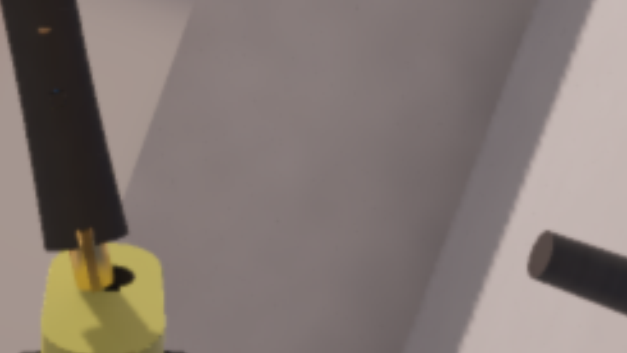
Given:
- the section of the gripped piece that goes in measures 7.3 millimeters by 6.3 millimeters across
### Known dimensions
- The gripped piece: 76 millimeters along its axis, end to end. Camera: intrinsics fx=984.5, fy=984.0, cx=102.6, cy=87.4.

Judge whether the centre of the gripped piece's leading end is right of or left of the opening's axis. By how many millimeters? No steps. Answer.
2.8 mm left

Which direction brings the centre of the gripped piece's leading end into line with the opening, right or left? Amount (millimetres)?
2.8 mm right

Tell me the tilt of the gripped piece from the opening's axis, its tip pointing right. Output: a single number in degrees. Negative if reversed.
+11

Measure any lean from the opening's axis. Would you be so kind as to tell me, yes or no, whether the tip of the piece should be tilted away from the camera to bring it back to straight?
Yes

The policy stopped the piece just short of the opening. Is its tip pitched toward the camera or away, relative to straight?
Its tip is pitched toward the camera.

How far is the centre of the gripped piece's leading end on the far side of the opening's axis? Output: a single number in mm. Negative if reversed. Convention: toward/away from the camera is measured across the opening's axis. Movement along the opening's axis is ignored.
-3.4

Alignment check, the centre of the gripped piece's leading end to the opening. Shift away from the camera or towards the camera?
away

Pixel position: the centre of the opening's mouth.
(112, 276)

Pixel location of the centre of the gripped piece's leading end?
(95, 282)

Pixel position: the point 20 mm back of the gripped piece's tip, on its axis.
(71, 164)

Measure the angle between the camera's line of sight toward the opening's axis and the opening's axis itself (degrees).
59

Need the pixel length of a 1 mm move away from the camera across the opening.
3.1

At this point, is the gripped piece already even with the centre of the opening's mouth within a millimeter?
yes

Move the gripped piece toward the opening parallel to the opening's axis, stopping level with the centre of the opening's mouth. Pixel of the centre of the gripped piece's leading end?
(95, 287)

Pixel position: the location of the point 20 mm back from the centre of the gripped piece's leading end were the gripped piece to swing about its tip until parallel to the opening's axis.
(95, 169)
